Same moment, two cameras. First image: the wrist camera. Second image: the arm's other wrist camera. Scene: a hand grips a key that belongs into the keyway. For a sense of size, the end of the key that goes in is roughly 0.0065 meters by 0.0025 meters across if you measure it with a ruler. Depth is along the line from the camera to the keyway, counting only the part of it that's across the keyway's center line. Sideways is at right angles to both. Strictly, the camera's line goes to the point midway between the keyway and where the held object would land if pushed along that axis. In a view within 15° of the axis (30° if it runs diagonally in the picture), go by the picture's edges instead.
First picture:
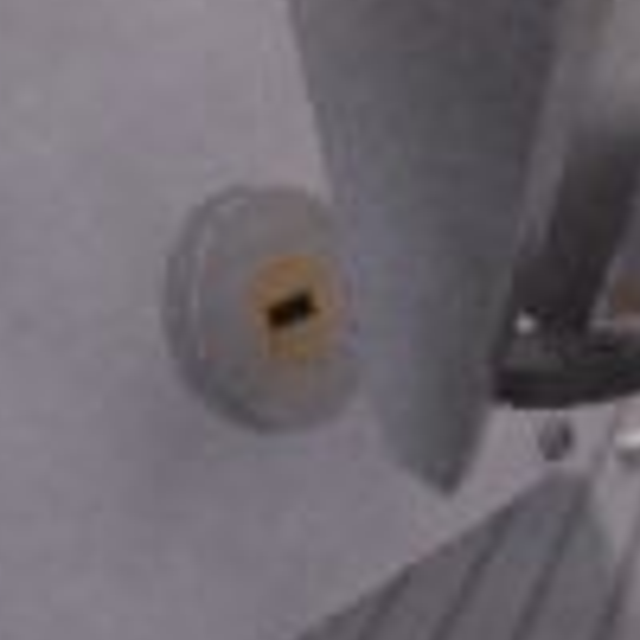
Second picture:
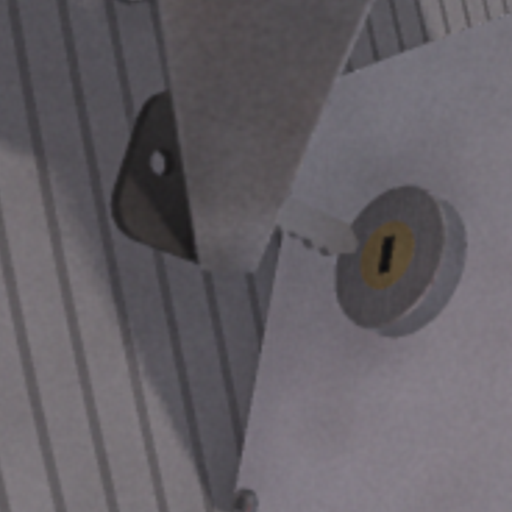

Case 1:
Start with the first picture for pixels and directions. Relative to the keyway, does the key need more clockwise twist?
No.

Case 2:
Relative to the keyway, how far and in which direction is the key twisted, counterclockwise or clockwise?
It's twisted 11.3° clockwise.

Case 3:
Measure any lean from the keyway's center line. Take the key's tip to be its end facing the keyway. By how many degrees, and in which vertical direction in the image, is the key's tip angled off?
2.2° up

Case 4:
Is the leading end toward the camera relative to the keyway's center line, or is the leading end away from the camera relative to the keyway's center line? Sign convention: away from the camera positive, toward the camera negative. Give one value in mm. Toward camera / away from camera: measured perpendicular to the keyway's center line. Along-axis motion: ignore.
1.0

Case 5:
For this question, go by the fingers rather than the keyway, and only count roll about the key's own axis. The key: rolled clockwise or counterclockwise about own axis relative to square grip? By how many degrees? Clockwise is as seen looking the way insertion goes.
Clockwise, 30.5 deg
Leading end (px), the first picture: (325,349)
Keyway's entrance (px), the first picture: (291,311)
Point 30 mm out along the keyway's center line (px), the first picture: (492,307)
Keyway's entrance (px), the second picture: (386,254)
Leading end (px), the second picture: (352,247)
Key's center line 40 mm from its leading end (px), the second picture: (150,160)
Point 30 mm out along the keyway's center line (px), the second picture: (249,187)
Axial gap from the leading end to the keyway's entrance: 4.2 mm
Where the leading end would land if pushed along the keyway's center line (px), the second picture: (369,256)
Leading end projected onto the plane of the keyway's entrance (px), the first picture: (300,349)
